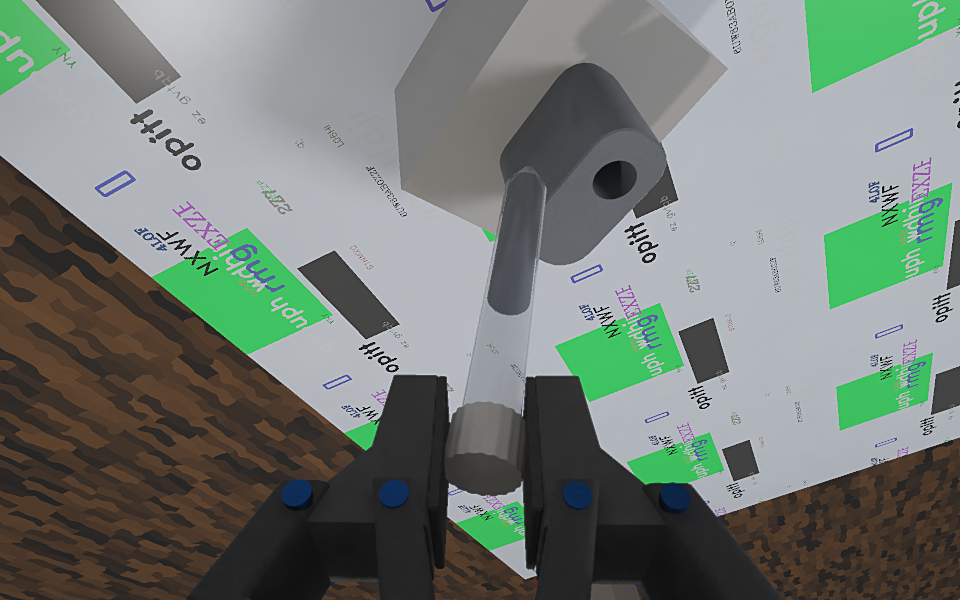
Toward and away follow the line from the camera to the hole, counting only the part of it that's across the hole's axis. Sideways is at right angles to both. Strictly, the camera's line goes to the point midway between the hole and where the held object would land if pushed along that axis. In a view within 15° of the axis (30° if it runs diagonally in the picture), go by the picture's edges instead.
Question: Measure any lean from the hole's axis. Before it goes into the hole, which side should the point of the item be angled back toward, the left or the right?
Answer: It should be angled back toward the left.
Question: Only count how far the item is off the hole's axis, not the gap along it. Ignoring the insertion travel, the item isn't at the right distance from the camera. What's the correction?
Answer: Move it farther from the camera.
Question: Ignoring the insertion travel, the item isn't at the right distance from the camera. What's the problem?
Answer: It's too close to the camera.
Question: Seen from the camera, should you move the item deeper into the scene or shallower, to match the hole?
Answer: Deeper
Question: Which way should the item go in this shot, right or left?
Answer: It should go right.
